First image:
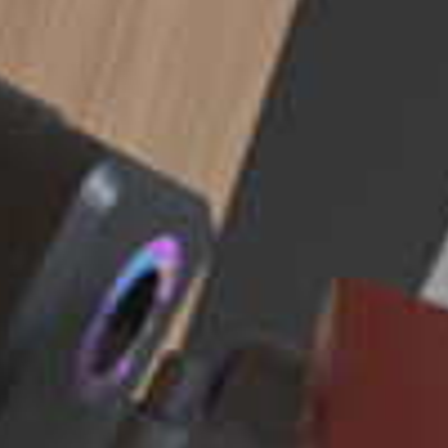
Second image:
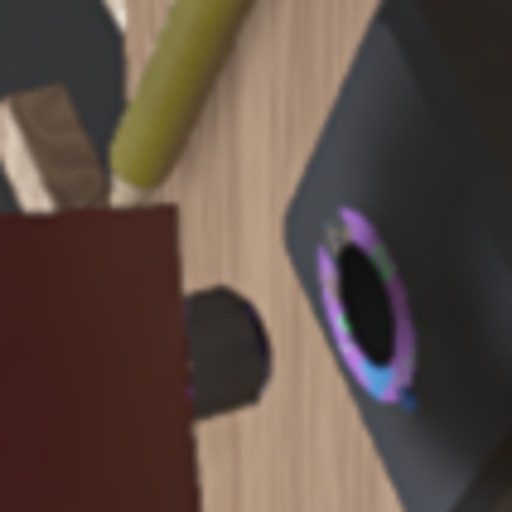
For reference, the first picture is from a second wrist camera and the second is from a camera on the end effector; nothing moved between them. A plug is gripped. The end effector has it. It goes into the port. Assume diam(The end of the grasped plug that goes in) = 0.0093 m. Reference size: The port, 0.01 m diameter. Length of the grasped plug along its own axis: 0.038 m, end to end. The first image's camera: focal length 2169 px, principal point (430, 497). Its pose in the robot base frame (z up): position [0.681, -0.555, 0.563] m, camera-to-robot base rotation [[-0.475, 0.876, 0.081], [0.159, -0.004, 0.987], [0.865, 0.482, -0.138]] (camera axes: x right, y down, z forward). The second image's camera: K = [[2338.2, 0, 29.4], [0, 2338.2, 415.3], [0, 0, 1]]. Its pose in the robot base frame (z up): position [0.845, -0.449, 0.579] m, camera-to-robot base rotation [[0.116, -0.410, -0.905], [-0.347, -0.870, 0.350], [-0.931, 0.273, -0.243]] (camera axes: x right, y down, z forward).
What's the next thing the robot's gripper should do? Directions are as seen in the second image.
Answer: It's lined up and straight, so guide it straight in.
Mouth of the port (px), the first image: (126, 320)
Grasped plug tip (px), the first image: (224, 376)
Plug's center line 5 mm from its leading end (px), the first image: (279, 407)
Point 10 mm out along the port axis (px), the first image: (234, 380)
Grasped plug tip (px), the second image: (254, 340)
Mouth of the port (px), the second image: (365, 306)
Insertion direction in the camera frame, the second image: [0.93, -0.27, 0.24]
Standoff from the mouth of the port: 9.2 mm
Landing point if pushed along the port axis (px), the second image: (366, 307)
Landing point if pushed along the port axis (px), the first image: (125, 321)
